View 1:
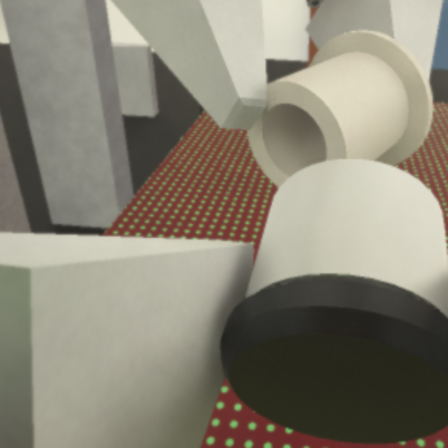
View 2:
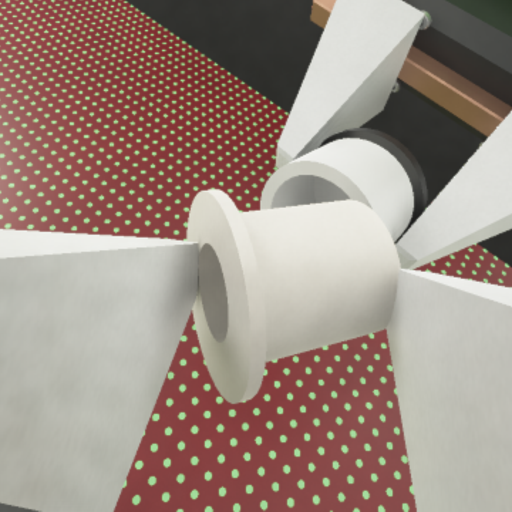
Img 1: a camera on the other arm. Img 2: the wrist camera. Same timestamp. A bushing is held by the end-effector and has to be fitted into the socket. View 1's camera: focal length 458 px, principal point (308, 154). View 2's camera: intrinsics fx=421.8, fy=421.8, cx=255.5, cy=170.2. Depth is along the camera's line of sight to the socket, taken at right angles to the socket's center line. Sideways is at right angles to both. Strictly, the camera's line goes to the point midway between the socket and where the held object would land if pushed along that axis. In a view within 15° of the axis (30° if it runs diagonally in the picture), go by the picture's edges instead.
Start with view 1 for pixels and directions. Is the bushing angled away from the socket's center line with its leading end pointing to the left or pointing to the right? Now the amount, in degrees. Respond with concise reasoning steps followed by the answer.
Leading end at (293, 142)
20 mm back along its center line: (351, 109)
If it were straight, that would be at (308, 86)
The difference has a component of 46.2 px to the right
At about 4.7 px/mm, that's 46.2 / 4.7 = 9.8 mm
Its rear end leans asin(9.8 / 20) = 29° that way, so its leading end points to the left
So: Left, 29°

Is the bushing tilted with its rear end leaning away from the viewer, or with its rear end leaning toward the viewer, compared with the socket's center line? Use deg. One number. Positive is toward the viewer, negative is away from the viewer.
-7

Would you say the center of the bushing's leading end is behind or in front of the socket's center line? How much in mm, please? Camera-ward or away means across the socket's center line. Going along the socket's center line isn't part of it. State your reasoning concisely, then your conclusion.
View 1: leading end at (293, 142), socket at (354, 225)
View 2: leading end at (356, 264), socket at (314, 225)
Let g be the gap along the axis, d the offset away from view 1's camera, and s the offset to the right in view 1
s ≈ -13.0 mm
In view 1 it looks 13.6 mm out along the axis: 0.74 g - 0.67 d - 0.08 s = 13.6
In view 2 it looks -1.7 mm out along the axis: 0.62 g + 0.73 d + 0.28 s = -1.7
Solving: g = 11.0 mm, d = -6.6 mm
So: In front, 6.6 mm
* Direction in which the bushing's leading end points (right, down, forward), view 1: [-0.59, 0.37, -0.72]
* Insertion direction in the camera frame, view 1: [-0.14, 0.62, -0.77]
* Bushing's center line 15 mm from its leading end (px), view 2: (280, 278)
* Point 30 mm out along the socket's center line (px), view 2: (222, 294)
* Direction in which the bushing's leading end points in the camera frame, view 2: [0.92, -0.07, 0.39]
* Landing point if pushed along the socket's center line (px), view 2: (379, 239)
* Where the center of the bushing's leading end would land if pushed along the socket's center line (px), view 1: (281, 183)

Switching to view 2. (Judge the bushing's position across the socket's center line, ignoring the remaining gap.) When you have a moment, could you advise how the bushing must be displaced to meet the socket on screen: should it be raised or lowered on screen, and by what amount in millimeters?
Raised, 10.7 mm
